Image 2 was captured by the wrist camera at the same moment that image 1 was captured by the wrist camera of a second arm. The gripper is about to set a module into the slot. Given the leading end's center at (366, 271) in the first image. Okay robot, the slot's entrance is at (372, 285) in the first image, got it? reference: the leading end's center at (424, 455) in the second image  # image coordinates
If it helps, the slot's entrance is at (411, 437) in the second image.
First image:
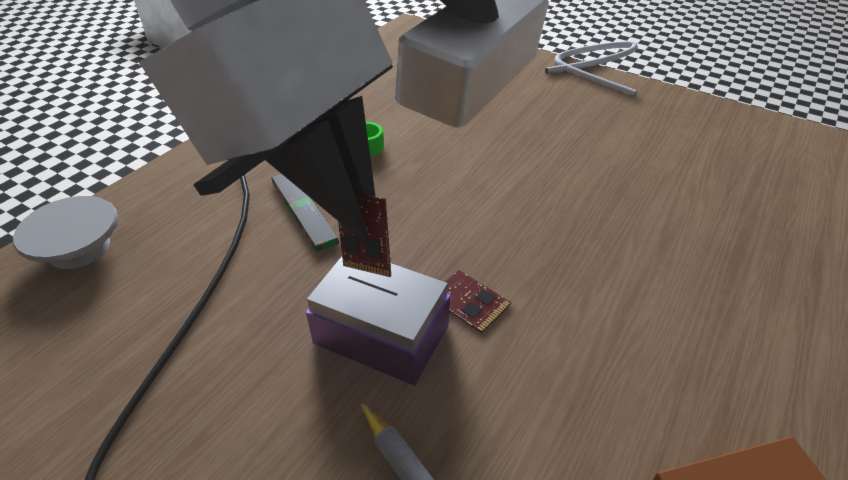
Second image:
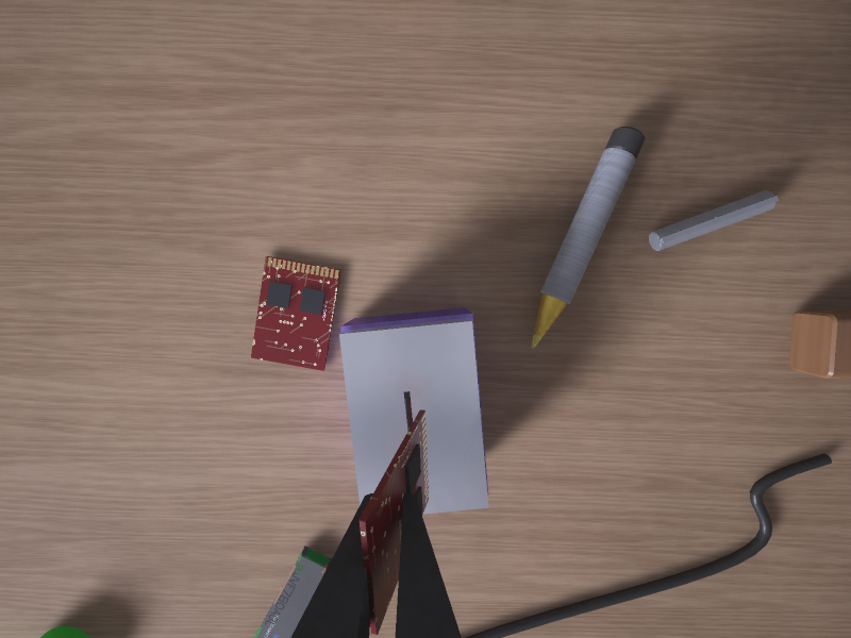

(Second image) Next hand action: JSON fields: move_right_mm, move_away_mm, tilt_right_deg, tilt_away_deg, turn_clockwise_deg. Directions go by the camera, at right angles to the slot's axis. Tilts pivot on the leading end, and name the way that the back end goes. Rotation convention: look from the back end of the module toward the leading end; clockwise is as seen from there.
{"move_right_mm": -4.5, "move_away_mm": 0.8, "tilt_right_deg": 15, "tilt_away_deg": -14, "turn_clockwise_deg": -5}

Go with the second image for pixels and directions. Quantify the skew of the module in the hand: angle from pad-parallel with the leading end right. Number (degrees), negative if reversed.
16

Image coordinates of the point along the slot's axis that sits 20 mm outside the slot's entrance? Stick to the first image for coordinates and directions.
(370, 260)

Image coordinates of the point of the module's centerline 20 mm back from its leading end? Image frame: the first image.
(363, 237)

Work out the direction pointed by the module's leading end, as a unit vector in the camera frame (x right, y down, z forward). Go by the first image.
[0.04, 0.91, 0.41]

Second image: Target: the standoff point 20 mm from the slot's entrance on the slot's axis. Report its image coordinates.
(409, 462)

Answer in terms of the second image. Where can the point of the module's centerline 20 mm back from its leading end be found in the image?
(403, 501)

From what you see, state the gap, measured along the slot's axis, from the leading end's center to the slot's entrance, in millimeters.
16

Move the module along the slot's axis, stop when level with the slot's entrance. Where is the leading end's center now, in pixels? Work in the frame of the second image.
(424, 435)

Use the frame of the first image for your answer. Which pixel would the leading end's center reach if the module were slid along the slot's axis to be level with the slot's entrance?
(368, 291)

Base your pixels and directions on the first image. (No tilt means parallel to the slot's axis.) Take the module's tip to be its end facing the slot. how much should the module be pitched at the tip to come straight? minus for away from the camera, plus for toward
-20°

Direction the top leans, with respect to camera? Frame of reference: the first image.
Away from the camera.
